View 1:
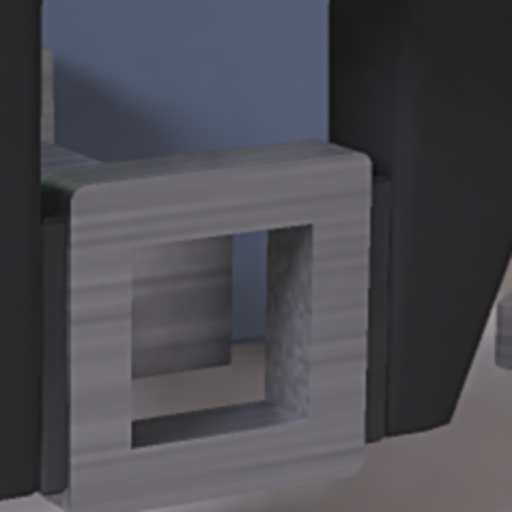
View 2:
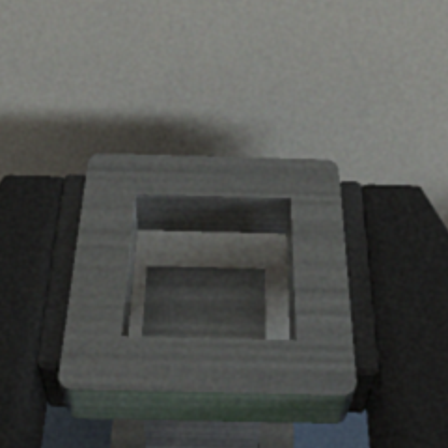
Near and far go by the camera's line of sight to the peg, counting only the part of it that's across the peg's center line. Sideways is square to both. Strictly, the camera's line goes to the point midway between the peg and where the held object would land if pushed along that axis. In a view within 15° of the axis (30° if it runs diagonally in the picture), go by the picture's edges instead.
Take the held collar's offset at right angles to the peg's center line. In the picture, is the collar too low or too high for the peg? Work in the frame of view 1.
It's too low in the picture.

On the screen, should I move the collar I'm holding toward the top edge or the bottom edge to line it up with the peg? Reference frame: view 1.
top
